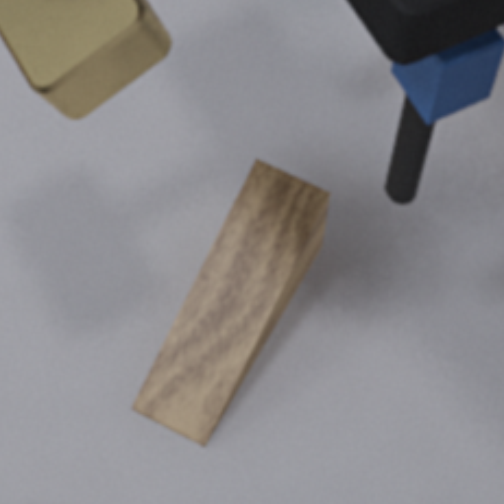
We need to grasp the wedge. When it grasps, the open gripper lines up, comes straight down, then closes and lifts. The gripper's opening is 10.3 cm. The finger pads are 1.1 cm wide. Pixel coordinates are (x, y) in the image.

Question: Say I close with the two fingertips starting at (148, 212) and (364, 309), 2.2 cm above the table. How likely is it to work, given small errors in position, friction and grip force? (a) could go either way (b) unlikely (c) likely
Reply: c
